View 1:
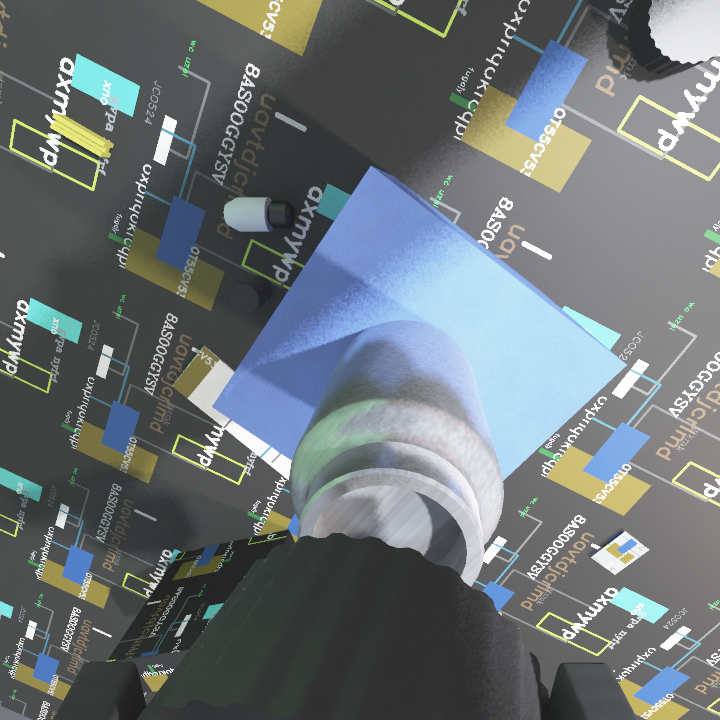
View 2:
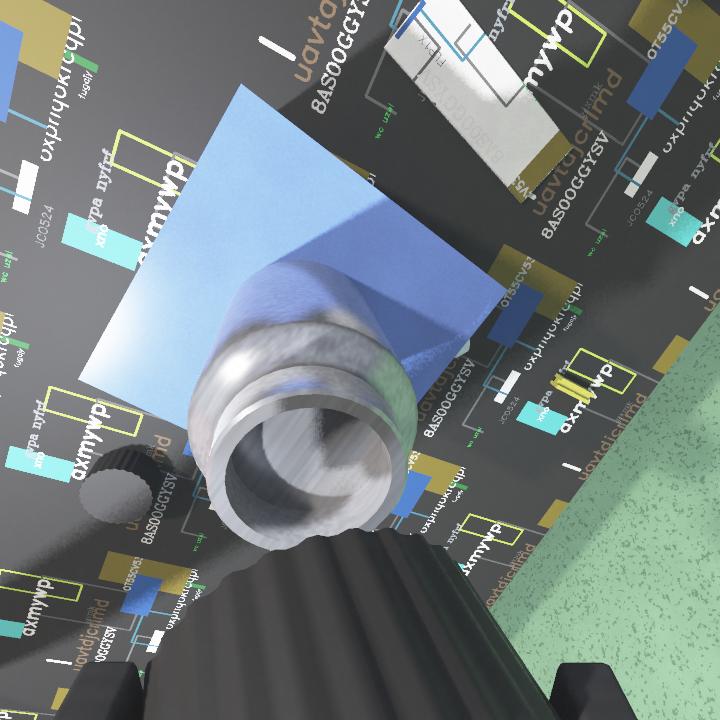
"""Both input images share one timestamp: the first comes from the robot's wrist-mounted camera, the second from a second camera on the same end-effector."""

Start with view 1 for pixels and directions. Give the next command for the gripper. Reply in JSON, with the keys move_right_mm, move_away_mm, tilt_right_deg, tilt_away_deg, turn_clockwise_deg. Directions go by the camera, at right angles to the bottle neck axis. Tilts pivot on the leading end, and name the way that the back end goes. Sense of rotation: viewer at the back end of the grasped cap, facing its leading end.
{"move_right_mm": 0.2, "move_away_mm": 6.5, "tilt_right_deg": 11, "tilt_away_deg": 1, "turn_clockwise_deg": 0}
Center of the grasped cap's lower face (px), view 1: (375, 671)
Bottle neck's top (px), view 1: (388, 550)
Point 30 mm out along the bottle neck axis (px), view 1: (374, 703)
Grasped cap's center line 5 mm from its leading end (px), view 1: (364, 706)
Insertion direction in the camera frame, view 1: [0.12, -0.35, 0.93]
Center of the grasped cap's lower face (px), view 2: (321, 656)
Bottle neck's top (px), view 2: (310, 480)
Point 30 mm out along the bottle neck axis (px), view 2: (321, 625)
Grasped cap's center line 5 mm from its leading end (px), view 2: (332, 694)
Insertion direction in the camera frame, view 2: [-0.14, -0.39, 0.91]
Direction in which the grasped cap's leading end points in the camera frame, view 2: [-0.34, -0.41, 0.85]
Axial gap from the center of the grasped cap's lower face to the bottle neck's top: 29.8 mm
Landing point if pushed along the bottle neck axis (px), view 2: (311, 507)
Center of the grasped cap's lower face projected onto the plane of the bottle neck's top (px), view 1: (389, 524)
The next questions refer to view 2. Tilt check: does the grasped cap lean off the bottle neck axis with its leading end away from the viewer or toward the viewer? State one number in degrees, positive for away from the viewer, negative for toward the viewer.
-2
